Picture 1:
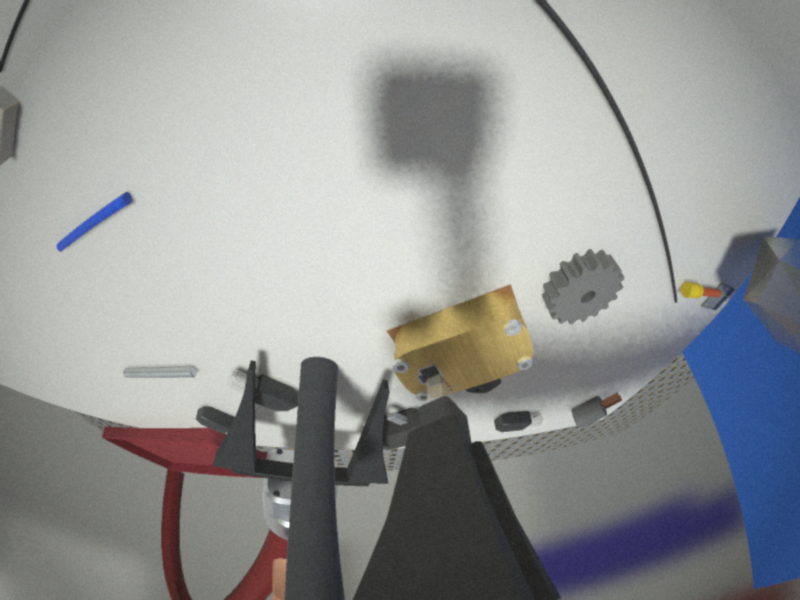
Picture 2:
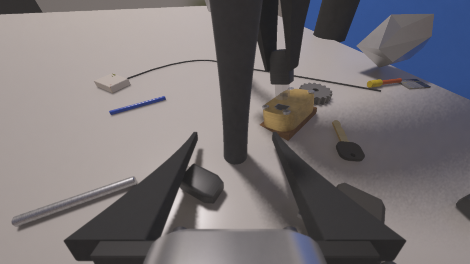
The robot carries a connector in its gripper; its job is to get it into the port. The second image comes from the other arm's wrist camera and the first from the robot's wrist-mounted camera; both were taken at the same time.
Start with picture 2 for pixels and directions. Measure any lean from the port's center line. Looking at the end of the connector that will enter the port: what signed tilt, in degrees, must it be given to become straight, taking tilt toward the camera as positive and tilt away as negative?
-4.6°
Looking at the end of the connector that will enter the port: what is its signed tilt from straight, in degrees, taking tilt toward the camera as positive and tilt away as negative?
4.6°
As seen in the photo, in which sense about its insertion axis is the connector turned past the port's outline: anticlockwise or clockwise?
anticlockwise
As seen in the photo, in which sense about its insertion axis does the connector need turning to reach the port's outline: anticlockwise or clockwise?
clockwise
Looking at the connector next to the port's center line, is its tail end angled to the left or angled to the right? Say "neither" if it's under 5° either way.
neither
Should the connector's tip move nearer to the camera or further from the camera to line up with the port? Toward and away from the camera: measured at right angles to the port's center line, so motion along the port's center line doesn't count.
Nearer
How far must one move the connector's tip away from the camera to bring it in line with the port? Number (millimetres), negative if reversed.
-4.0
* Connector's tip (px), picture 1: x=440, y=384
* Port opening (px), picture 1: x=432, y=376
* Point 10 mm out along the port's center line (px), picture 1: x=433, y=394
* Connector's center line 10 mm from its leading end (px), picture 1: x=442, y=402
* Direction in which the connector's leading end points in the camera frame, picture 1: [0.01, -0.53, 0.85]
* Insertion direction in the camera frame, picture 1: [0.04, -0.59, 0.80]
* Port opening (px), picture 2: x=281, y=106
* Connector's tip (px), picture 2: x=282, y=98
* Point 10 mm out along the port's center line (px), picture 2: x=281, y=97
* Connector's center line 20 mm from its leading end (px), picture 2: x=281, y=77
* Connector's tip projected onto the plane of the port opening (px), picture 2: x=282, y=104
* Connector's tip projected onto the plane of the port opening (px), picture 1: x=439, y=371
